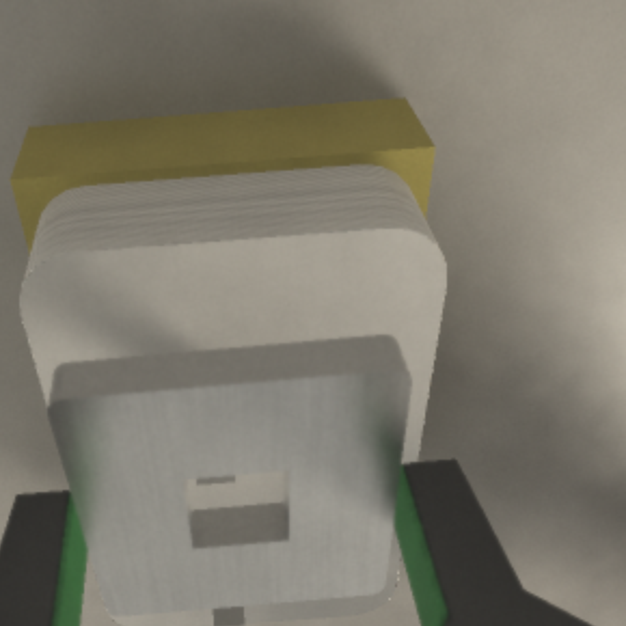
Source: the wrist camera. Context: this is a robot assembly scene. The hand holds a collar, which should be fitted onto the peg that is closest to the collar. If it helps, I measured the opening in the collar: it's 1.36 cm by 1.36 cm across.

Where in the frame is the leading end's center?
(235,472)
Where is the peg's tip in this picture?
(214,469)
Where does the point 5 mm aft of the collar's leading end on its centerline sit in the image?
(237,498)
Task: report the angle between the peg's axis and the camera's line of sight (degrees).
43.6°
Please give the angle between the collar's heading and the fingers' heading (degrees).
0.6°
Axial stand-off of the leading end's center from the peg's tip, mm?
11.8 mm
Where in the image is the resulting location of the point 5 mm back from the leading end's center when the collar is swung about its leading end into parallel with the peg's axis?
(237,498)
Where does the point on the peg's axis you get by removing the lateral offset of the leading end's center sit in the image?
(217,523)
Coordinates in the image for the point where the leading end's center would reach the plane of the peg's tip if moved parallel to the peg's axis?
(230,418)
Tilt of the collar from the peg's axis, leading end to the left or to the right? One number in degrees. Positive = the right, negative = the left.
-0.5
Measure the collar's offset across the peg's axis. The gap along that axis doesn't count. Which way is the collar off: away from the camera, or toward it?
toward
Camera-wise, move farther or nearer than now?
Farther
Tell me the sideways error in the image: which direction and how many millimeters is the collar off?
Right, 3.0 mm
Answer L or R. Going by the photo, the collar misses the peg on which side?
R
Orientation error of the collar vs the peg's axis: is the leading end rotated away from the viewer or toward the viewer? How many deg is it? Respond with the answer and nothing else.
0.0°
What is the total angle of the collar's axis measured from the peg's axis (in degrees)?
0.5°
